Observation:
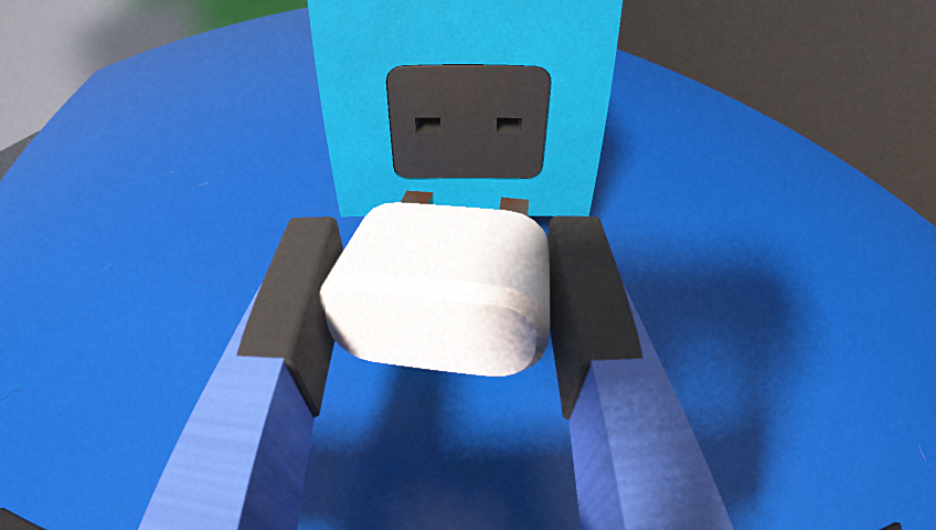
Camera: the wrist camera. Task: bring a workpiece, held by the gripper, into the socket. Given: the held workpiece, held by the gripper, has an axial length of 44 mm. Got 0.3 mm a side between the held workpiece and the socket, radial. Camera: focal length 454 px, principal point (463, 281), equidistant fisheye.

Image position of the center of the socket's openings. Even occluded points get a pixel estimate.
(468, 124)

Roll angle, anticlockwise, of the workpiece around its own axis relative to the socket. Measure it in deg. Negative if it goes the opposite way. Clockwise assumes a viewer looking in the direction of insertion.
0

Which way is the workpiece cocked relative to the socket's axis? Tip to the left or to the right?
right

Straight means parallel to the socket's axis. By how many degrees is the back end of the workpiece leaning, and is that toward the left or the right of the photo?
8°, toward the left.

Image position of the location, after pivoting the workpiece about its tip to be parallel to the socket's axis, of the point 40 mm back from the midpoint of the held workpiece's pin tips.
(468, 333)

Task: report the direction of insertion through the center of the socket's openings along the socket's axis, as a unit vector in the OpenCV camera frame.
[0.00, -0.68, 0.74]

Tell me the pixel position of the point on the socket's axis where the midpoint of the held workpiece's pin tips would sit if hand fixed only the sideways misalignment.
(469, 170)

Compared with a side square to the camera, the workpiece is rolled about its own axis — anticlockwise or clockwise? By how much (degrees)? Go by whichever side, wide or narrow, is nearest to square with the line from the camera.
anticlockwise, 14 degrees

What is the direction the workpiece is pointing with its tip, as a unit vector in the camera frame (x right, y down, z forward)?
[0.15, -0.61, 0.78]

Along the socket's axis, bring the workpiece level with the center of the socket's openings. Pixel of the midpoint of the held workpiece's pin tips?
(466, 150)

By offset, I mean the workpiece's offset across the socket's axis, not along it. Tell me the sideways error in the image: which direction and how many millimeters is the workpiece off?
Left, 0.8 mm

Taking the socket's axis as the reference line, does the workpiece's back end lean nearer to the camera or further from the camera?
nearer

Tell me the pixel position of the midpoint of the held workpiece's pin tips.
(467, 201)

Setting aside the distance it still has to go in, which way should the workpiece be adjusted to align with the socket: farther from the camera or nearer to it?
Nearer
